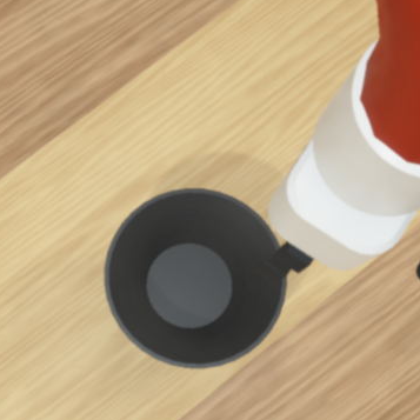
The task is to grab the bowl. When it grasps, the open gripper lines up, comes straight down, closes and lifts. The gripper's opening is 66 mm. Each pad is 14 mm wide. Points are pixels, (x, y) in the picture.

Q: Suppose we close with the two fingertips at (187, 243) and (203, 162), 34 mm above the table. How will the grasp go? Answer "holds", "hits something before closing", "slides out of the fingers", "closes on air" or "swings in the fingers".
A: swings in the fingers
